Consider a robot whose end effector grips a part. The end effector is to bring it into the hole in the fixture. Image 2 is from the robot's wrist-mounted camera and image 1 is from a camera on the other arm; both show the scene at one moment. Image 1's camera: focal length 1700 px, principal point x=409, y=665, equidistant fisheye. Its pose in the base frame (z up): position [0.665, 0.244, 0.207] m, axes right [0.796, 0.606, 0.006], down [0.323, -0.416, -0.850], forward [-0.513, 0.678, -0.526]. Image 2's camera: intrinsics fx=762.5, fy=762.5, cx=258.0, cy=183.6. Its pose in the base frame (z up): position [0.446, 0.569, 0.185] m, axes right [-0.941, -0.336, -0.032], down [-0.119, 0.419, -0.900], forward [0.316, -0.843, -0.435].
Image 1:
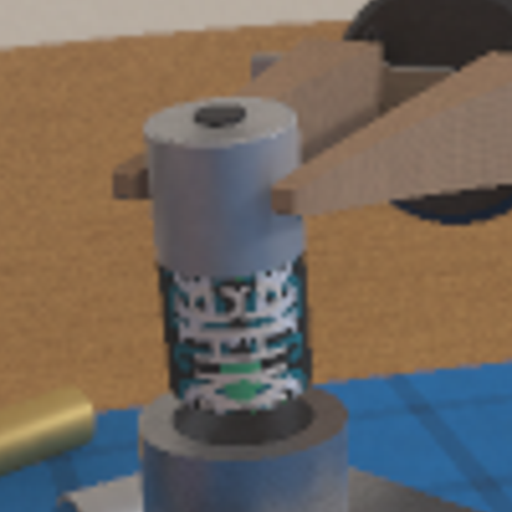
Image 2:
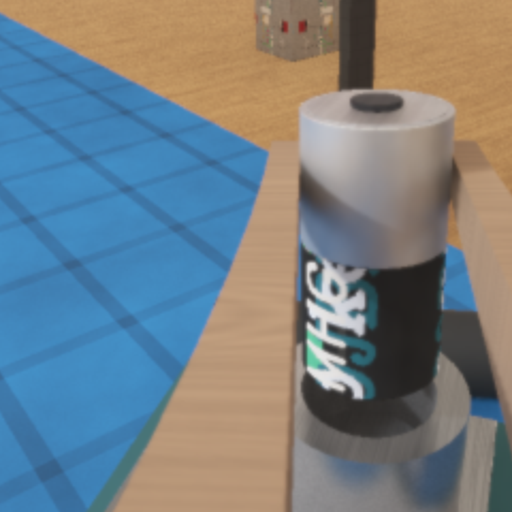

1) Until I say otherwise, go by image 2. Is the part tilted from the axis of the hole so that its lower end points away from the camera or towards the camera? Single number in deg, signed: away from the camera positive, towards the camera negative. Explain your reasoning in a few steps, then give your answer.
Lower end at x=369, y=359
50 mm back along its center line: x=376, y=105
If it were straight, that would be at x=379, y=114
The difference has a component of 9.6 px away from the camera
At about 2.1 px/mm, that's 9.6 / 2.1 = 4.6 mm
Its upper end leans asin(4.6 / 50) = 5° that way, so its lower end points towards the camera
So: -5
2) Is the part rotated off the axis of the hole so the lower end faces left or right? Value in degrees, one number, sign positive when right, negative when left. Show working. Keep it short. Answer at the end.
Lower end at x=369, y=359
50 mm back along its center line: x=376, y=105
If it were straight, that would be at x=379, y=114
The difference has a component of 3.3 px left
At about 6.1 px/mm, that's 3.3 / 6.1 = 0.5 mm
Its upper end leans asin(0.5 / 50) = 1° that way, so its lower end points right
So: 1
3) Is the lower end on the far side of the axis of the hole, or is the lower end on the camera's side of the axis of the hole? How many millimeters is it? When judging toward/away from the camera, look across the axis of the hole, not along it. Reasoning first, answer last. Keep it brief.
Image 2: lower end at x=369, y=359, hole at x=368, y=388
Image 1: lower end at x=241, y=380, hole at x=242, y=416
Let g be the gap along the axis, d the offset away from image 2's camera, and s the offset to the right in image 2
s ≈ 0.0 mm
In image 2 it looks 5.3 mm out along the axis: 0.76 g + 0.65 d = 5.3
In image 1 it looks 6.6 mm out along the axis: 0.92 g - 0.33 d + 0.21 s = 6.6
Solving: g = 7.1 mm, d = -0.2 mm
So: camera's side, 0.2 mm
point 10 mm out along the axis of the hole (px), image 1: x=240, y=366
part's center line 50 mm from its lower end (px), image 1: x=220, y=119
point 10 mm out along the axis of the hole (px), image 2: x=370, y=347
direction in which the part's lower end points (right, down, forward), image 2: [0.03, 0.94, 0.35]
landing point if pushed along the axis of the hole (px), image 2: x=368, y=388
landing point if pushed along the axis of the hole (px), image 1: x=242, y=416
